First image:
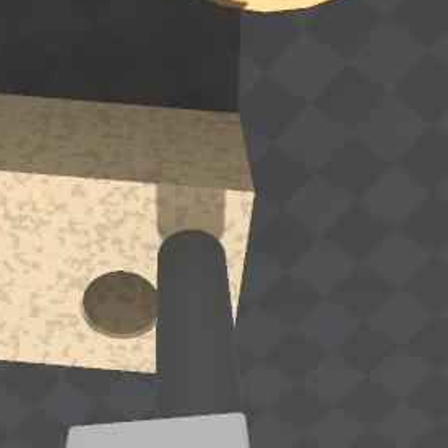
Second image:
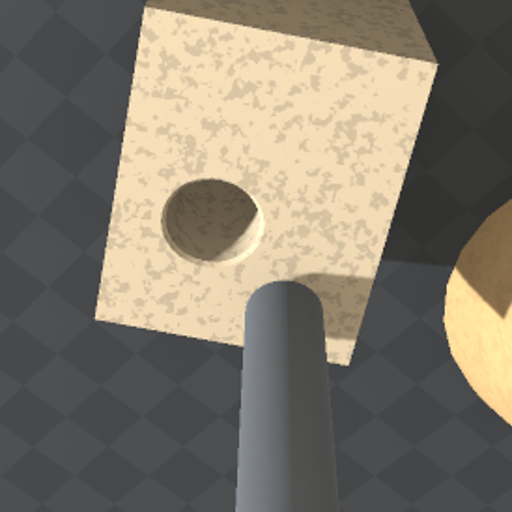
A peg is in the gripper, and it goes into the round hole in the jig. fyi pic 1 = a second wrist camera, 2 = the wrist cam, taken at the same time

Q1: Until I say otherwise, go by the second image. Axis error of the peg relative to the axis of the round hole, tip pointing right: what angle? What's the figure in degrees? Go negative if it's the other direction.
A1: 0

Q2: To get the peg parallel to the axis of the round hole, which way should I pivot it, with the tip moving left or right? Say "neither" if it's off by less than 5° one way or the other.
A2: neither

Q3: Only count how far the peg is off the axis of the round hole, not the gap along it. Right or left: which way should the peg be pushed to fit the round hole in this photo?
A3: It should be pushed to the left.

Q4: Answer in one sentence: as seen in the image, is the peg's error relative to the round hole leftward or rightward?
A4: Its error is rightward.

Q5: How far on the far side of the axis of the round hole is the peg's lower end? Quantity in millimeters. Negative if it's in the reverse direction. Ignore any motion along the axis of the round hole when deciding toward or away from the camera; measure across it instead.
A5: 10.5
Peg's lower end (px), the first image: x=191, y=258
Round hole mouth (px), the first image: x=121, y=305
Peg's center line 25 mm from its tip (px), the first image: x=198, y=400
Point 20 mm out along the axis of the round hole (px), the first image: x=112, y=415
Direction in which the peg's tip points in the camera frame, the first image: [0.04, -0.37, 0.93]
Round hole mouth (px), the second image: x=212, y=223
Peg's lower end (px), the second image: x=284, y=313
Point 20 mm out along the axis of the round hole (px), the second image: x=199, y=333
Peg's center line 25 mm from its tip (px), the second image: x=287, y=480
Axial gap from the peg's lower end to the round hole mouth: 2.1 mm
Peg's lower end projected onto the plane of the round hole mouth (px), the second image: x=283, y=302
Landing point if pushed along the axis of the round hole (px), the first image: x=190, y=249
